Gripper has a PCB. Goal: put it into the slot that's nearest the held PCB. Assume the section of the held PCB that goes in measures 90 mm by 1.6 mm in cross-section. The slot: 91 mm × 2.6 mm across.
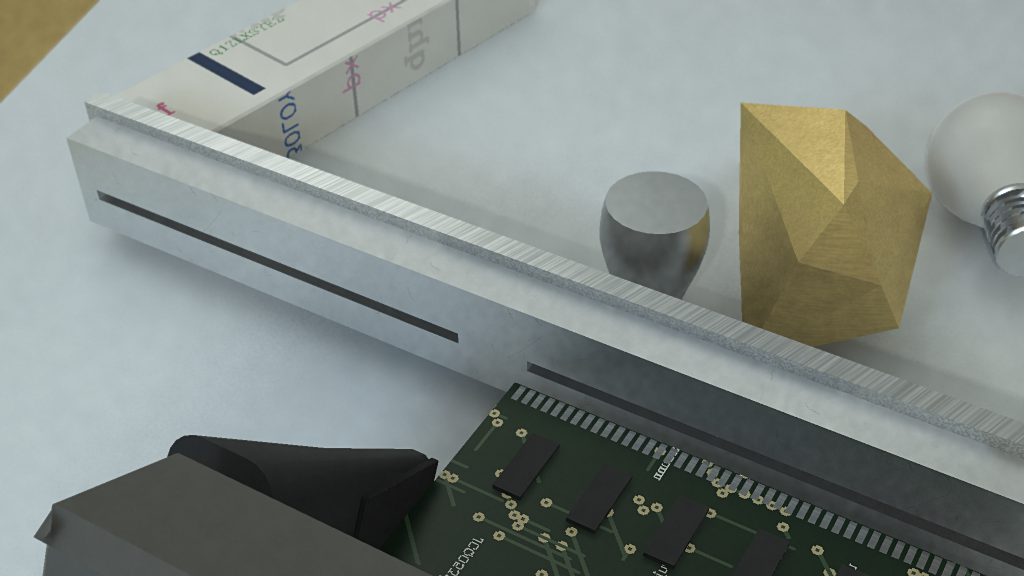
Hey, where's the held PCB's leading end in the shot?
(745, 479)
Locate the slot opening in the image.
(757, 458)
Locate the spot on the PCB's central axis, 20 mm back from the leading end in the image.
(695, 563)
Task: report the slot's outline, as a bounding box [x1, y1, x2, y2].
[533, 363, 1020, 567]
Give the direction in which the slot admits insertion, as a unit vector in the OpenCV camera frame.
[0.50, -0.58, 0.64]
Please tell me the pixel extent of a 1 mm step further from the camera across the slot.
3.8
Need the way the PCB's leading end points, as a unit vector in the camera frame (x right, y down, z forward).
[0.51, -0.58, 0.64]
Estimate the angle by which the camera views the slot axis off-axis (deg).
50°
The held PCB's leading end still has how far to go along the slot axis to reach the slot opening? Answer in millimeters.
5 mm
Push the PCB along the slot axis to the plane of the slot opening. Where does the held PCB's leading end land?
(758, 458)
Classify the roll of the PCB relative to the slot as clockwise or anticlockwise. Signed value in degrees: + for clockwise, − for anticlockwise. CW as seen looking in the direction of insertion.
0
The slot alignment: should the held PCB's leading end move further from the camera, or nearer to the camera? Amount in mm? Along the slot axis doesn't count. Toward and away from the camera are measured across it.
0 mm
